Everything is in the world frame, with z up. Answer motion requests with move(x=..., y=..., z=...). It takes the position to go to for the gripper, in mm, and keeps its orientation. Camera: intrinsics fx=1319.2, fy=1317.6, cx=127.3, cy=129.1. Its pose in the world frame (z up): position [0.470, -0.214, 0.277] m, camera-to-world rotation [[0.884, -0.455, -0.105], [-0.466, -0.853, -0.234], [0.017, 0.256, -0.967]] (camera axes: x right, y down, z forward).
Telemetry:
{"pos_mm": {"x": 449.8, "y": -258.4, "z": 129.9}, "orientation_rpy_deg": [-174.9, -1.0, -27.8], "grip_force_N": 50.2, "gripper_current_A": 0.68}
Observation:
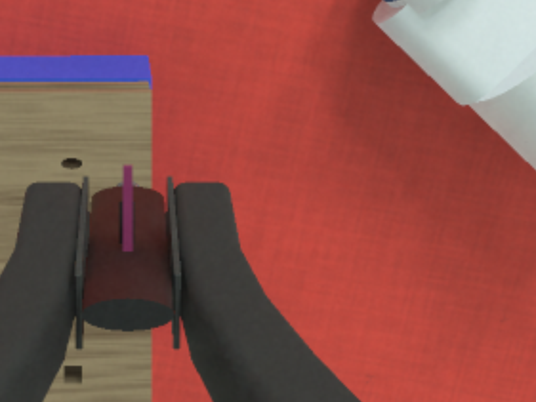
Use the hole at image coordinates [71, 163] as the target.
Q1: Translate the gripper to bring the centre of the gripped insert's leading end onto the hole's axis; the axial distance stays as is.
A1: move(x=440.4, y=-255.6, z=130.2)
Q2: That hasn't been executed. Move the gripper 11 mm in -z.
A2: move(x=449.8, y=-258.4, z=118.9)
